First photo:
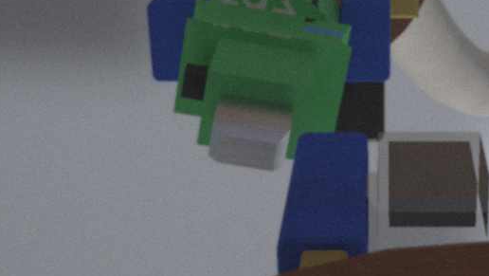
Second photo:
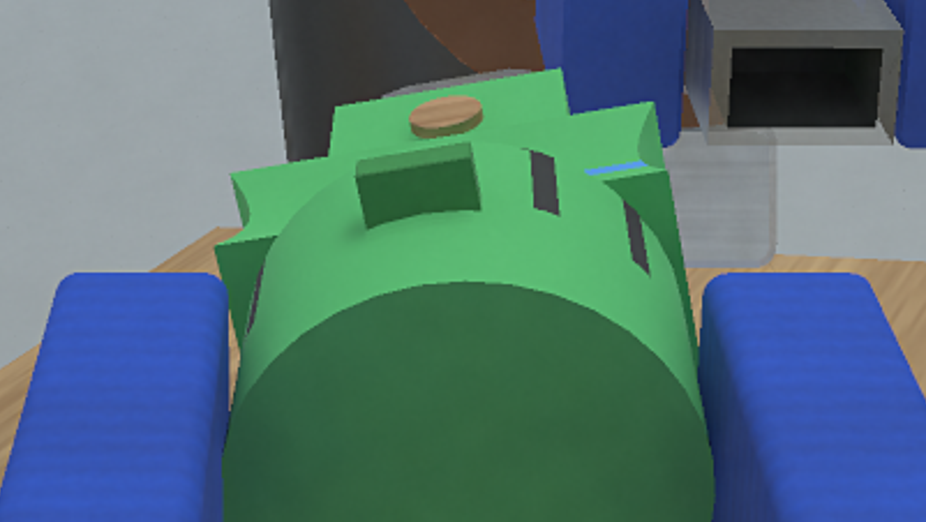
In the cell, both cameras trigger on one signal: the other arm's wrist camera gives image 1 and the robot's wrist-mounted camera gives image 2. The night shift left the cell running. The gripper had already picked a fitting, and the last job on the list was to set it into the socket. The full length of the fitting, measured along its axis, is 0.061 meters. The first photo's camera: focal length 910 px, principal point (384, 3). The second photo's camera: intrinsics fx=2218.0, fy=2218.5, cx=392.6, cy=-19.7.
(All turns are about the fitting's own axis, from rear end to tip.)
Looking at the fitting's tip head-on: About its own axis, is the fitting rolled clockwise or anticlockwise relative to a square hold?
clockwise
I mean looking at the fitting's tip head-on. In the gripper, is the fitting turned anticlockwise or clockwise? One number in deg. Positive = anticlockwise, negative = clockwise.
-12
